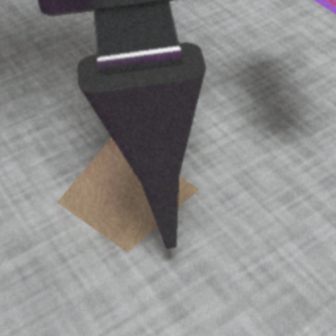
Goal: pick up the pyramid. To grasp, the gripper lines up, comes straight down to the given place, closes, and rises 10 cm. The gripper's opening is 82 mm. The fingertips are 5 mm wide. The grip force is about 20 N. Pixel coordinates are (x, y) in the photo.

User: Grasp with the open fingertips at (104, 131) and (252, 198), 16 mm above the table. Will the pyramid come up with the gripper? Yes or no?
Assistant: No
